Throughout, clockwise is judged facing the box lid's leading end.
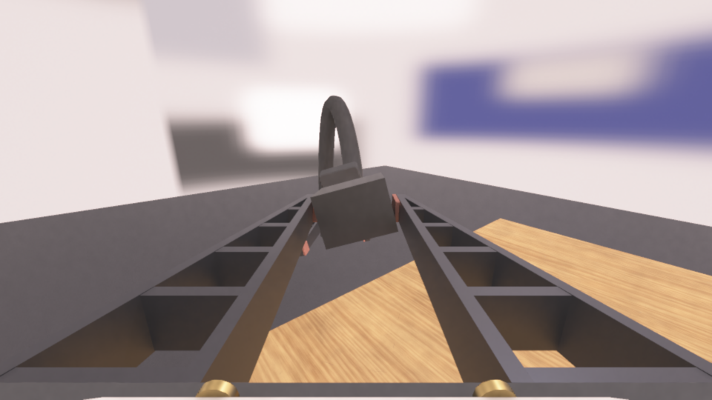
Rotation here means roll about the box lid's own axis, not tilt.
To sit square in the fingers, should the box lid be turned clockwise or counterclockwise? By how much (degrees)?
counterclockwise, 15°
